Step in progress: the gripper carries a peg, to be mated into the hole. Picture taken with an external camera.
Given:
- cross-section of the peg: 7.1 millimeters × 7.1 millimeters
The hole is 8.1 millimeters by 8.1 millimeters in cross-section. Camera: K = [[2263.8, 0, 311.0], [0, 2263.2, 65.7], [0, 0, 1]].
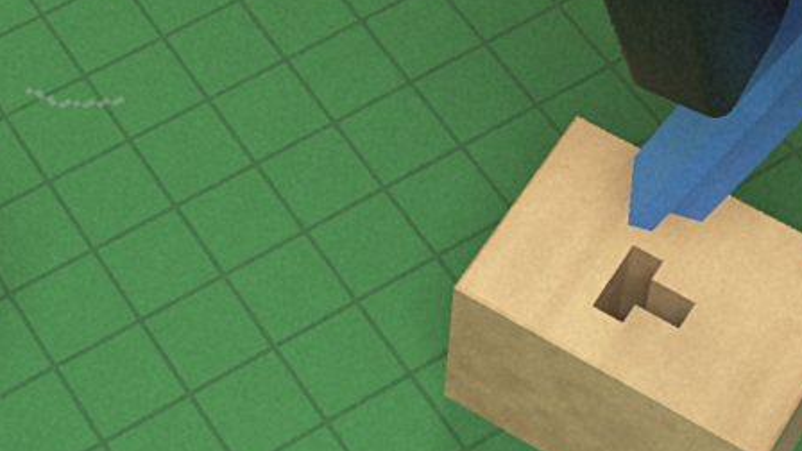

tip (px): (667, 200)
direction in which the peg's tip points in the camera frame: [-0.27, 0.48, 0.84]
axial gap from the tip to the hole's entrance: 13.0 mm
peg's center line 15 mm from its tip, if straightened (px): (688, 108)
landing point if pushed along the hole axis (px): (650, 272)
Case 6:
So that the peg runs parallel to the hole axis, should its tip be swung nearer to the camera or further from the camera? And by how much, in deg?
nearer, 1°
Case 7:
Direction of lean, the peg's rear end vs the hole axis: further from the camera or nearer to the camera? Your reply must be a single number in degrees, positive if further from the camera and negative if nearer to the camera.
-1
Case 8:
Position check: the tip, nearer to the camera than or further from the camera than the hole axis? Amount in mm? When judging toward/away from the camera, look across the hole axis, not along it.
further, 2.4 mm
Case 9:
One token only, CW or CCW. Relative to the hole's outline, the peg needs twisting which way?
CW
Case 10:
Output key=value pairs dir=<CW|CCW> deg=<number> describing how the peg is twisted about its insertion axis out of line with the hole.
dir=CCW deg=25
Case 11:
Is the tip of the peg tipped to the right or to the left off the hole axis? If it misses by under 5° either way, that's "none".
left
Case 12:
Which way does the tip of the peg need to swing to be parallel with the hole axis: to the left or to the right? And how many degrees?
right, 17°
